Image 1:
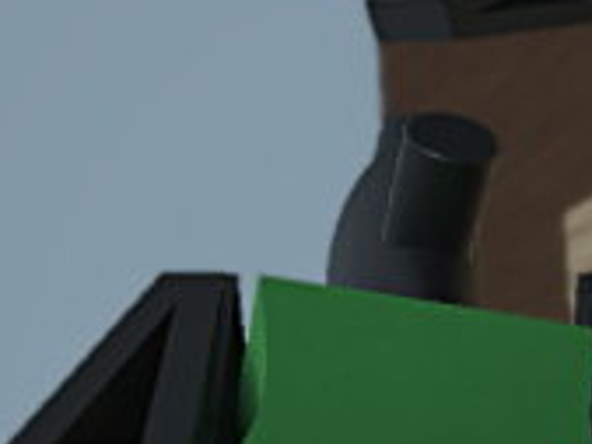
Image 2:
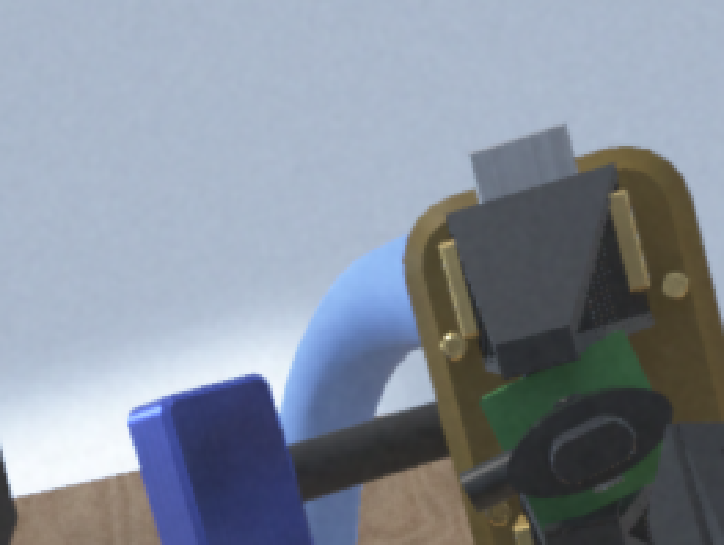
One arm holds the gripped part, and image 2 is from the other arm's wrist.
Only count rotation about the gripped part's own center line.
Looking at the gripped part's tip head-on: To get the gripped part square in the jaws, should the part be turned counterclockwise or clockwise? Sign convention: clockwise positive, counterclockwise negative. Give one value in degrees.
+12
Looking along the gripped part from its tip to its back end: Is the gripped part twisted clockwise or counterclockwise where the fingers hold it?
counterclockwise
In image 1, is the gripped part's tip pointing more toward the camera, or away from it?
away
